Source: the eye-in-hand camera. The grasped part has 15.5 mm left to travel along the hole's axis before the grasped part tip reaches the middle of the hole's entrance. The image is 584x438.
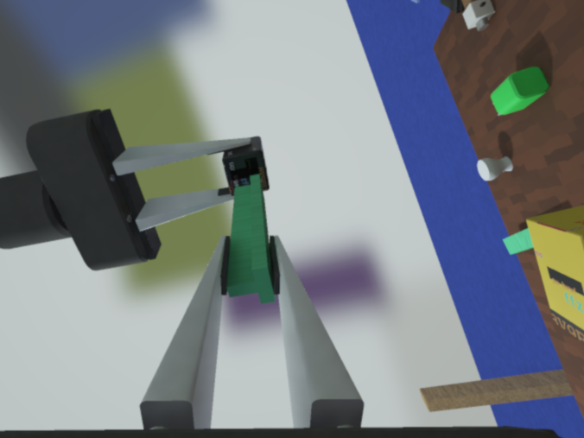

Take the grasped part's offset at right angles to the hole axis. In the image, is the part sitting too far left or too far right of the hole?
Right
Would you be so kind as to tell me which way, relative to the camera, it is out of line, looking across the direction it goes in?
Away from the camera
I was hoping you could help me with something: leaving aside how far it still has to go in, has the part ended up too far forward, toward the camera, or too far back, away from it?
back
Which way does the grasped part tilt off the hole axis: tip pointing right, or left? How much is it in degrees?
0°
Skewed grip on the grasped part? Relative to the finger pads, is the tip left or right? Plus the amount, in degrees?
0°
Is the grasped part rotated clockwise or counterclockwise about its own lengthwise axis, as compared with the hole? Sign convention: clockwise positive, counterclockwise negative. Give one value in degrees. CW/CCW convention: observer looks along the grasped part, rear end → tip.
-1
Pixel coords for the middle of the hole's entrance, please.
[245, 173]
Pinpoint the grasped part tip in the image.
[248, 188]
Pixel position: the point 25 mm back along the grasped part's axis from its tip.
[248, 206]
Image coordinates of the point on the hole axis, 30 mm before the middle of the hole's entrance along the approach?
[244, 190]
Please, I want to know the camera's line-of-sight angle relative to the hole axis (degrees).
22
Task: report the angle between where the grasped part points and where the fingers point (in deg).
5
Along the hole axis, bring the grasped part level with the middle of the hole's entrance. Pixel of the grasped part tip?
[248, 179]
